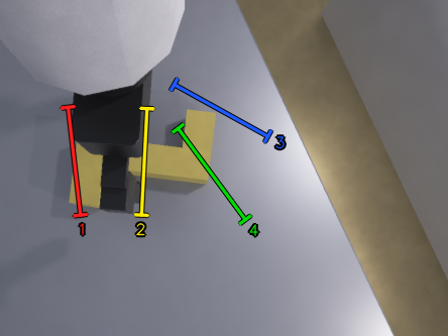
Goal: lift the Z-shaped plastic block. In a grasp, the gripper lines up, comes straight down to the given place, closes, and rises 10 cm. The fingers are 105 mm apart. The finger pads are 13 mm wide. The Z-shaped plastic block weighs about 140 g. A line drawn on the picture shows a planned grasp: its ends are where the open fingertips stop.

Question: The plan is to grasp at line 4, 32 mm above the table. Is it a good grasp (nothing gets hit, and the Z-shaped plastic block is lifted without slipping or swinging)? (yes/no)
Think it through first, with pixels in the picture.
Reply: Open fingertips: (178, 128) and (245, 219)
Way in: clear.
Between the pads: nothing. They close 2 mm short of it.
Answer: no
